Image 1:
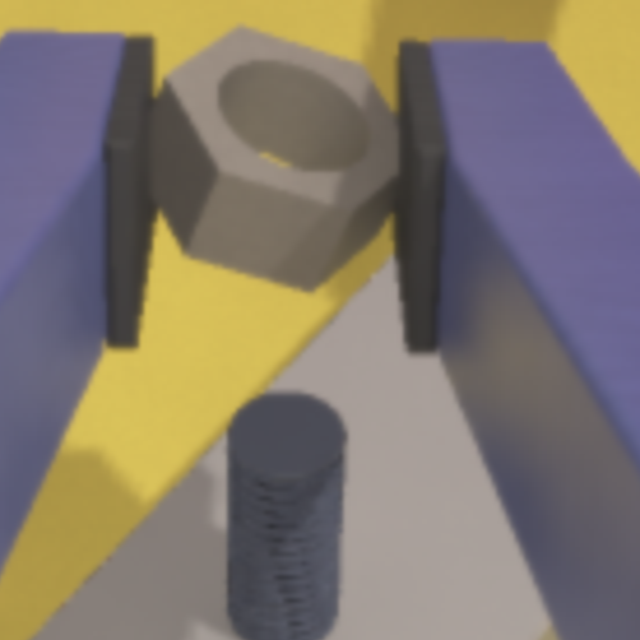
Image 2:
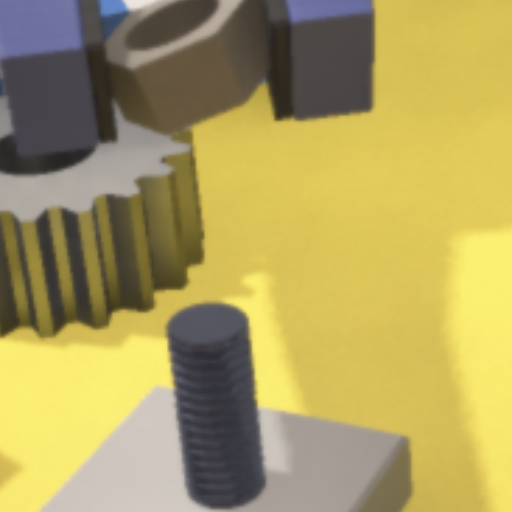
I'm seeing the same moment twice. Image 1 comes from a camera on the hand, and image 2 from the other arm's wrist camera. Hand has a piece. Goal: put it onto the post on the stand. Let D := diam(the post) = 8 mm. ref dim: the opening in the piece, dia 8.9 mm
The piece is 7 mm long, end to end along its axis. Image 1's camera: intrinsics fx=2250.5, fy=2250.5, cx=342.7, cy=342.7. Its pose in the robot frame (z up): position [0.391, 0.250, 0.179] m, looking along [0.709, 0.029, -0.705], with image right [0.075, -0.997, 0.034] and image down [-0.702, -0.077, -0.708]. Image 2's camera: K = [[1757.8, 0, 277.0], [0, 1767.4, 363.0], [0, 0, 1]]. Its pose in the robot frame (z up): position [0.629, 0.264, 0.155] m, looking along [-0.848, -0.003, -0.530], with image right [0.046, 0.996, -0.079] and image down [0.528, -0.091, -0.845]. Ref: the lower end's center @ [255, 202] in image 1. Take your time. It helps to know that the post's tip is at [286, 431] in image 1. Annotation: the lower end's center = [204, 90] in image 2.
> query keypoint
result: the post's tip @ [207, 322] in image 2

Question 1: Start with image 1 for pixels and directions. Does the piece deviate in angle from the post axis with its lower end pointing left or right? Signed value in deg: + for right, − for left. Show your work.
Lower end at [255, 202]
10 mm back along its center line: [313, 71]
If it were straight, that would be at [256, 62]
The difference has a component of 57.4 px right
At about 18.61 px/mm, that's 57.4 / 18.61 = 3.1 mm
Its upper end leans asin(3.1 / 10) = 18° that way, so its lower end points left
Answer: -18

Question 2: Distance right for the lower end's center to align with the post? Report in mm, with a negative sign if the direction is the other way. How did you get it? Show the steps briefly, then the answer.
Lower end at [255, 202], post at [286, 431]
Gap along the axis ≈ 21.6 mm
Pushed straight on, it lands at [253, 457]
Its miss has a component of 33.5 px left
Scale that way ≈ 15.64 px/mm
Offset = 33.5 / 15.64 = 2.1 mm
Answer: +2.1
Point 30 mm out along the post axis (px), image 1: [295, 59]
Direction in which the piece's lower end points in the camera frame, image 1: [-0.34, 0.66, 0.67]
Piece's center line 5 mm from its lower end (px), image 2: [180, 40]
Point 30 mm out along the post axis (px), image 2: [170, 9]
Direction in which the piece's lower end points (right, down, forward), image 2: [0.38, 0.77, 0.52]
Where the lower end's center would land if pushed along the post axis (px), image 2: [227, 306]

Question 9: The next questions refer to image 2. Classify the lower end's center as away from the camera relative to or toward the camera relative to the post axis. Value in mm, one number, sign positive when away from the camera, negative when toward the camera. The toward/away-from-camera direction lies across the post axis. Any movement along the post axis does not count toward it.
+2.4

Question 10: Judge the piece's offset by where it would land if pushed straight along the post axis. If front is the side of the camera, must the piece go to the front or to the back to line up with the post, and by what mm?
To the front, 2.4 mm.
